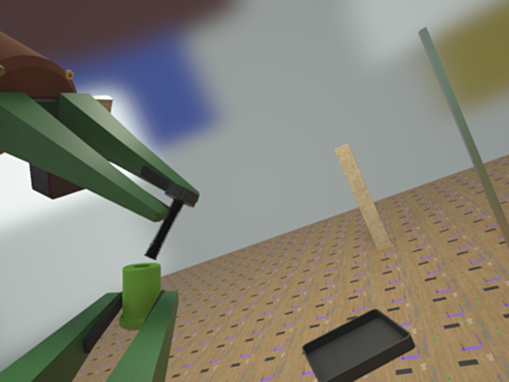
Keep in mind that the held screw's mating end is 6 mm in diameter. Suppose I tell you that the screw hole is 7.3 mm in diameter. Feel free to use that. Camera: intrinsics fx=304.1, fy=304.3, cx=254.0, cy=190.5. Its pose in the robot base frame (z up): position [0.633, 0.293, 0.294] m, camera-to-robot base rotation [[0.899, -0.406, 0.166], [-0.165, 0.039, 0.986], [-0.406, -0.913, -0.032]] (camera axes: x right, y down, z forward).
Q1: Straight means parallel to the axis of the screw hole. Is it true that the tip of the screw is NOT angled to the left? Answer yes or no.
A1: no
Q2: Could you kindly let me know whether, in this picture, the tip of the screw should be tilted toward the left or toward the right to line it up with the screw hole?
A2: The tip should be tilted toward the right.
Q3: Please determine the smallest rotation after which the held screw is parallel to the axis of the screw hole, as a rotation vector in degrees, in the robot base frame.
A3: [7, -27, -3]
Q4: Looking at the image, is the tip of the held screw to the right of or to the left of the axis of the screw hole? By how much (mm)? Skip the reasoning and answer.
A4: right, 3.3 mm
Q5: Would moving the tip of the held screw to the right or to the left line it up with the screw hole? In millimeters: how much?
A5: left, 3.3 mm
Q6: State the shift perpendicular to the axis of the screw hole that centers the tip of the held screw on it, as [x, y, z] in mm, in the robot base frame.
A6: [-3.6, 3.1, 1.5]
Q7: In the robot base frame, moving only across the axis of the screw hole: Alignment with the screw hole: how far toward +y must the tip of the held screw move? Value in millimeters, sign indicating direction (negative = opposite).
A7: +3.1
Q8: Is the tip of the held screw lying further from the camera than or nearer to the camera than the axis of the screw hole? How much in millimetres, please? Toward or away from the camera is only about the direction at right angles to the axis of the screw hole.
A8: Hard to tell from this view: somewhere between 12.0 mm nearer and 2.0 mm nearer. A closer look or another angle would help.
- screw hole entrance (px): [141, 265]
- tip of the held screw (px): [150, 257]
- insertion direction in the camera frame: [0.02, 1.00, -0.04]
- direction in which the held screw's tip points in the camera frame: [-0.40, 0.89, -0.23]
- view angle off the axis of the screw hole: 79°
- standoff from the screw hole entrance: 3.9 mm
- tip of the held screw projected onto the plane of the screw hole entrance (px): [150, 266]
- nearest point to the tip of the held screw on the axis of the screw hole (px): [141, 256]
